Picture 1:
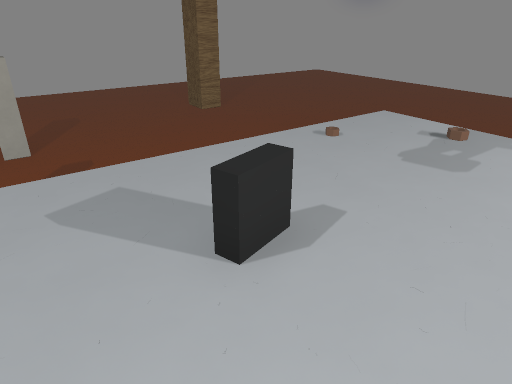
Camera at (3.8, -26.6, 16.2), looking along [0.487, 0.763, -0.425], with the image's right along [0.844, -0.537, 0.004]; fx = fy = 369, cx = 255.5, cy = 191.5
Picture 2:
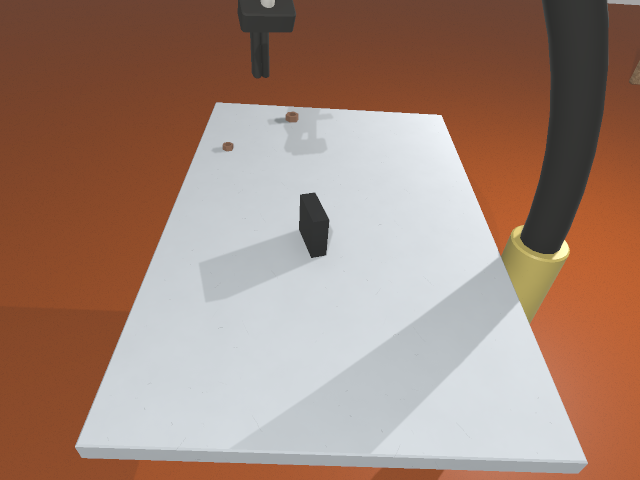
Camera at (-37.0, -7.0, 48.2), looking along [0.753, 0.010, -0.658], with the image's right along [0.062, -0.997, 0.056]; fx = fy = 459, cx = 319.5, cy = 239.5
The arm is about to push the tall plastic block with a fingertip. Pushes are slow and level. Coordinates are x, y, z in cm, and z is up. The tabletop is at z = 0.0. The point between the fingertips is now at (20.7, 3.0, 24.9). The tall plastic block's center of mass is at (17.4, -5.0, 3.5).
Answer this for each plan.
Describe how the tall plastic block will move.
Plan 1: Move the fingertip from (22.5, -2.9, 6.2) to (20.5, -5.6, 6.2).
It slides, and turns clockwise by about 20° (seen from above).
